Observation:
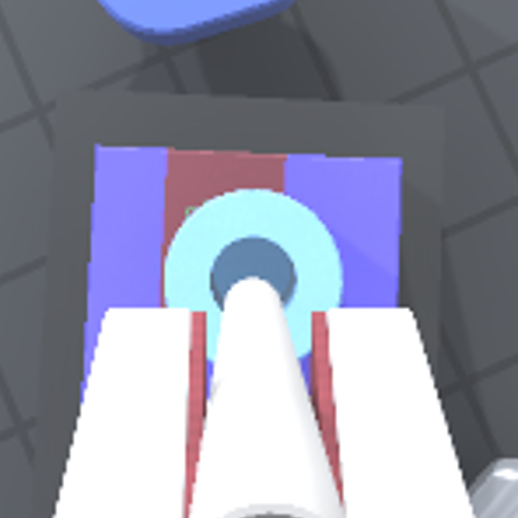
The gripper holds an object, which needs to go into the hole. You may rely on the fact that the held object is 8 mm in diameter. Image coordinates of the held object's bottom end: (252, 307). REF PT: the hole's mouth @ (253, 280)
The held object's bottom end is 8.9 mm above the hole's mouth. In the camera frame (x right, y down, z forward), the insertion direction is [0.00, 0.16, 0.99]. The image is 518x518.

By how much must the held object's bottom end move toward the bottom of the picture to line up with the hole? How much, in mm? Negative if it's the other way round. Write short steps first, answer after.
Tip at (252, 307), hole at (253, 280)
Gap along the axis ≈ 8.9 mm
Pushed straight in, it lands at (252, 303)
Its miss has a component of 22.5 px toward the bottom of the picture
Scale that way ≈ 6.99 px/mm
Offset = 22.5 / 6.99 = 3.2 mm
Answer: -3.2

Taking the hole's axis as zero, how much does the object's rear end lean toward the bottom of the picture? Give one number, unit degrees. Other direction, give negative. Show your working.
Tip at (252, 307)
50 mm back along its center line: (255, 342)
If it were straight, that would be at (256, 339)
The difference has a component of 2.8 px toward the bottom of the picture
At about 9.28 px/mm, that's 2.8 / 9.28 = 0.3 mm
Its rear end leans asin(0.3 / 50) = 0° that way
Answer: 0

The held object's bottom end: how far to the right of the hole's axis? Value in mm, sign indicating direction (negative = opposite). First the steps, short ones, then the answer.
Tip at (252, 307), hole at (253, 280)
Gap along the axis ≈ 8.9 mm
Pushed straight in, it lands at (252, 303)
Its miss has a component of 1.2 px to the left
Scale that way ≈ 6.84 px/mm
Offset = 1.2 / 6.84 = 0.2 mm
Answer: -0.2

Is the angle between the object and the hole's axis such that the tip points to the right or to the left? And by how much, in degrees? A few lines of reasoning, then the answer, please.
Tip at (252, 307)
50 mm back along its center line: (255, 342)
If it were straight, that would be at (256, 339)
The difference has a component of 1.9 px to the left
At about 9.04 px/mm, that's 1.9 / 9.04 = 0.2 mm
Its rear end leans asin(0.2 / 50) = 0° that way
Answer: 0 degrees
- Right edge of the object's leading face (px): (281, 307)
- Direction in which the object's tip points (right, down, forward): [0.01, 0.15, 0.99]
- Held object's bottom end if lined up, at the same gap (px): (254, 284)
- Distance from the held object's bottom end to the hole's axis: 3.2 mm
